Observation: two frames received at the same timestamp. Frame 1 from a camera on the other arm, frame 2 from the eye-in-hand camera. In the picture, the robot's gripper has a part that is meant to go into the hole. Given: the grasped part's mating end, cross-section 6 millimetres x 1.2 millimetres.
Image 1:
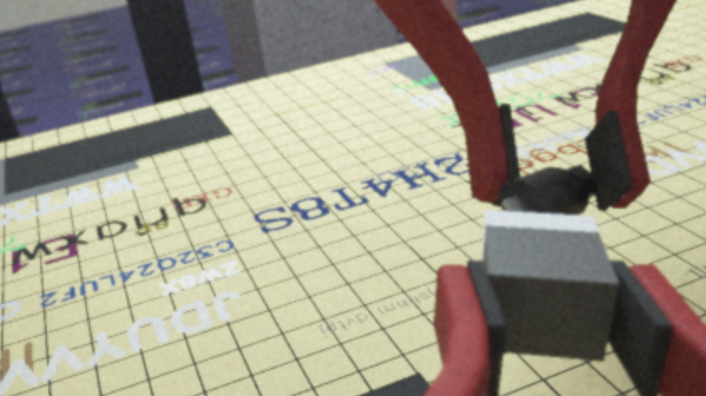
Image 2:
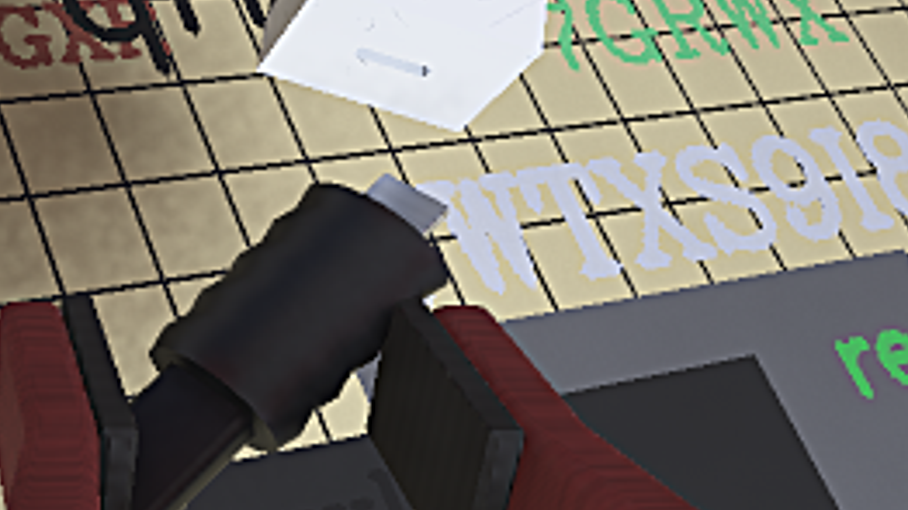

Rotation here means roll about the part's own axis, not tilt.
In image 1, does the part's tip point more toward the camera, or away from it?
toward
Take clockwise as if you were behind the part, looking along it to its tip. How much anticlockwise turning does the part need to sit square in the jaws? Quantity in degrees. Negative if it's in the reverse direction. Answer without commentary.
-25
